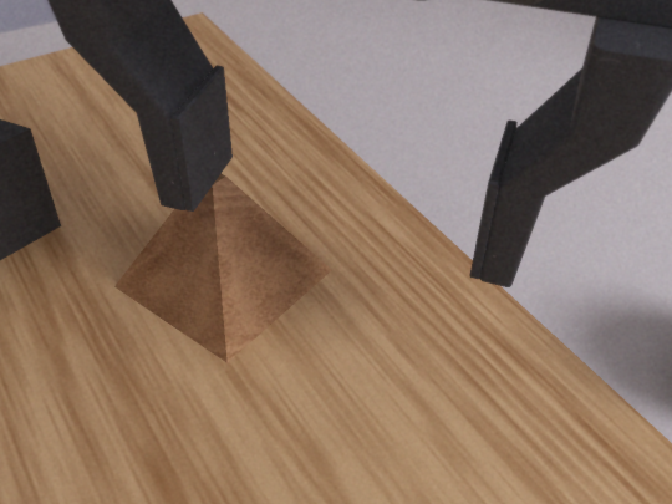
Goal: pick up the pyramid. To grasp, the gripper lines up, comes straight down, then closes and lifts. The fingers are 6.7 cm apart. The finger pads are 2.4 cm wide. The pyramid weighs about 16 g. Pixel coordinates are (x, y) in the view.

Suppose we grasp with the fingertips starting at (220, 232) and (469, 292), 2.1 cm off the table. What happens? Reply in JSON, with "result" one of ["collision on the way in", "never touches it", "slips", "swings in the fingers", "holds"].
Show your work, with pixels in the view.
Way in: a finger hits the pyramid at (212, 186).
Answer: {"result": "collision on the way in"}
